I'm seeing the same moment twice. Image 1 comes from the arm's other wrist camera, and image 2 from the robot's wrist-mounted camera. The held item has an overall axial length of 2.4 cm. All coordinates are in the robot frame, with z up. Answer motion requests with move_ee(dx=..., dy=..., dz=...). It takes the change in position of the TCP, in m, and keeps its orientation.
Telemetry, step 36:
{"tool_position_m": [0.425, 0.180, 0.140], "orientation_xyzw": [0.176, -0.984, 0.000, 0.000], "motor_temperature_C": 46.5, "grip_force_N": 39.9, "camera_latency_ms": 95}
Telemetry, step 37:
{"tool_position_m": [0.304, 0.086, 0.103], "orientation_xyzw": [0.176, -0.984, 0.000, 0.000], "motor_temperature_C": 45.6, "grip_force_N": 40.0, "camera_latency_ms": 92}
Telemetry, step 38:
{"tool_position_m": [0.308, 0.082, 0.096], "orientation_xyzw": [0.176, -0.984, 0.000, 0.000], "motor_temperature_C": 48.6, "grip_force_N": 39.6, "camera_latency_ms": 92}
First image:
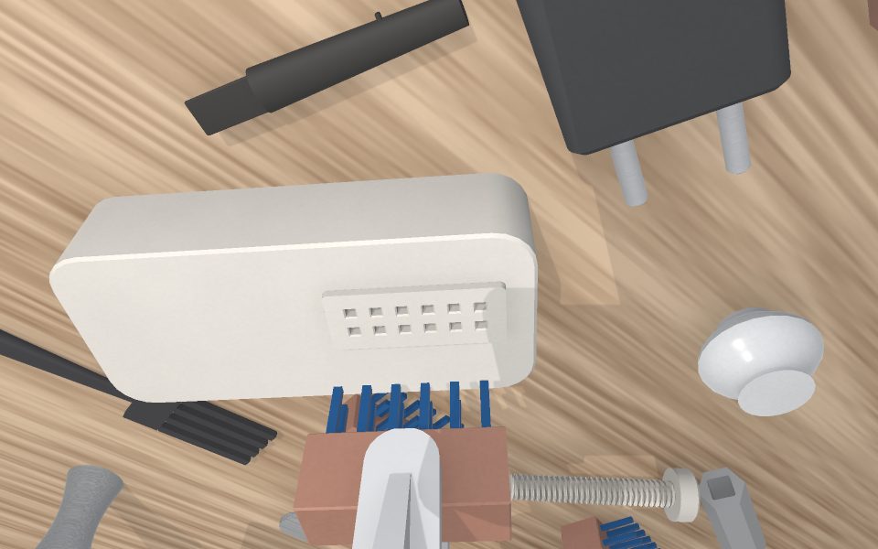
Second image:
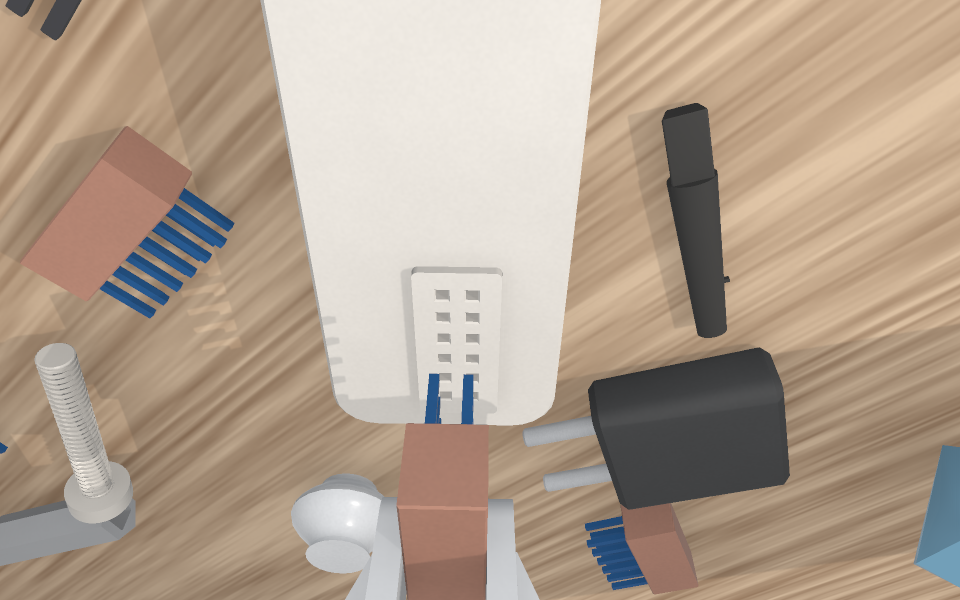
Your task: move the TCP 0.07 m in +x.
move_ee(dx=0.070, dy=0.000, dz=0.000)

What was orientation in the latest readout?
[0.176, -0.984, 0.000, 0.000]

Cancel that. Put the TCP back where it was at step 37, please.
move_ee(dx=-0.004, dy=0.004, dz=0.007)

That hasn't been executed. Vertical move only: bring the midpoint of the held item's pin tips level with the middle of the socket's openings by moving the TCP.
move_ee(dx=0.000, dy=0.000, dz=-0.019)
